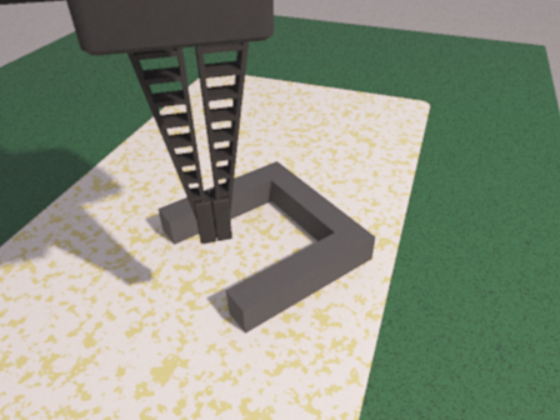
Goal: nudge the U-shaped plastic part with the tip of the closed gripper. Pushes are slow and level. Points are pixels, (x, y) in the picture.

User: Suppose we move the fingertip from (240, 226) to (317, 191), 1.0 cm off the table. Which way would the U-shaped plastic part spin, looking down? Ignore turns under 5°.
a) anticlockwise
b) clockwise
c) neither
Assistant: b
